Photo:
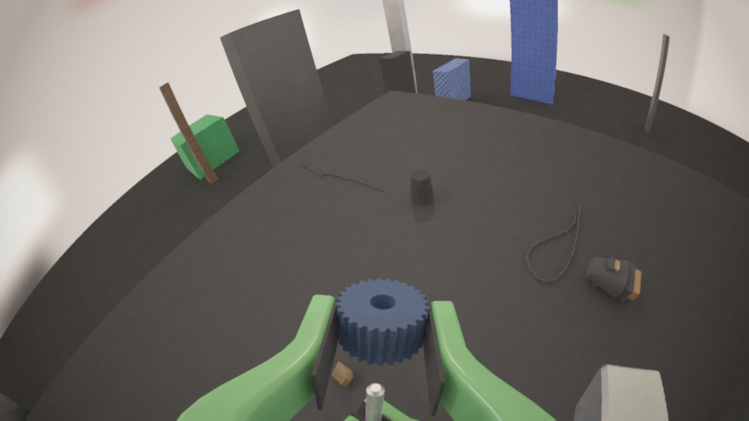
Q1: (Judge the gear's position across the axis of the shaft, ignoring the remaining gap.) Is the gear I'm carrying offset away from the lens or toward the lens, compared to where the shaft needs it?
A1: It's offset toward the lens.
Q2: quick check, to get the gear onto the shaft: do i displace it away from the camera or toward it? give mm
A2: away from the camera, 1.5 mm
